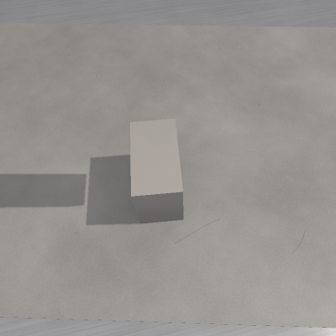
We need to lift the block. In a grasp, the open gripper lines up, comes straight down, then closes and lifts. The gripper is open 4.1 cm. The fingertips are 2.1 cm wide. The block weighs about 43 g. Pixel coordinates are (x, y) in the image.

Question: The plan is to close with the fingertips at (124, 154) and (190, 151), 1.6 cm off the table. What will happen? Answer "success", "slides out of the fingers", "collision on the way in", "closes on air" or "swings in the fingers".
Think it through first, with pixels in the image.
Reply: Way in: clear.
The fingers overlap it by 2.3 cm from their tips.
Width at the pads: 2.6 cm
Once gripped, the pads press on it head-on.
Weight: about 43 g
Center of mass: (157, 172), 1.8 cm horizontally from the middle of where it's gripped
The pads can hold that.
Answer: success
